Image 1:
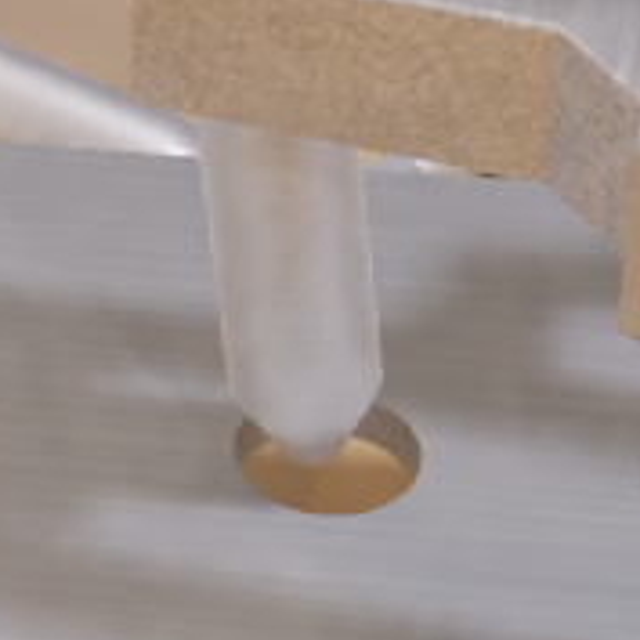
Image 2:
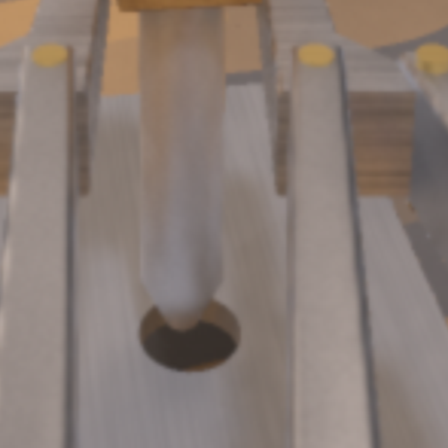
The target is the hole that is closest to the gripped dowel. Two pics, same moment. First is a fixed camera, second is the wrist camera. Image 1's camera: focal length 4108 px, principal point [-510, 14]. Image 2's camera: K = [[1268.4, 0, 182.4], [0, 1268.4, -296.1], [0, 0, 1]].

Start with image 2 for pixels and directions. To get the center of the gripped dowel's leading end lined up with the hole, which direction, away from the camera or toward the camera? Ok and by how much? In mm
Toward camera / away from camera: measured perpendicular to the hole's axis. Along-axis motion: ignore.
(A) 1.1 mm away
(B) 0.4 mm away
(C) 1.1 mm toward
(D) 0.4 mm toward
C
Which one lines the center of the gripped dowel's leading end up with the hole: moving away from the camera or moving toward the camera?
Toward
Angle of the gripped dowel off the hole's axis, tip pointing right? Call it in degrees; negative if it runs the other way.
0
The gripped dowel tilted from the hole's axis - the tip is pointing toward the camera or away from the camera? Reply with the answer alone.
Toward
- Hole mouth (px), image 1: [327, 452]
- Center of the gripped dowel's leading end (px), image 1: [313, 447]
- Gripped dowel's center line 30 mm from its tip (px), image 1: [283, 185]
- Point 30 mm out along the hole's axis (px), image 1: [341, 196]
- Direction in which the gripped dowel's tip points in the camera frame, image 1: [0.20, 0.82, 0.54]
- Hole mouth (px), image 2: [189, 332]
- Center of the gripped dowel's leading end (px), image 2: [182, 320]
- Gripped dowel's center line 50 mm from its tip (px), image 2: [182, 35]
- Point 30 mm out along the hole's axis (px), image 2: [190, 177]
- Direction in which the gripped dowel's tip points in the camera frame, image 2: [0.00, 0.99, 0.16]
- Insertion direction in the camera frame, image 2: [0.00, 0.96, 0.28]
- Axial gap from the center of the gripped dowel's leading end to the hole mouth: 1.4 mm
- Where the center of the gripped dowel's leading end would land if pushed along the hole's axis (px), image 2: [182, 327]
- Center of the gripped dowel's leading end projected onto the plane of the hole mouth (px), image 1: [312, 459]
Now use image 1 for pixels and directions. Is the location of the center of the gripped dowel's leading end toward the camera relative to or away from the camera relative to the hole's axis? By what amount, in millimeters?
Toward, 1.1 mm
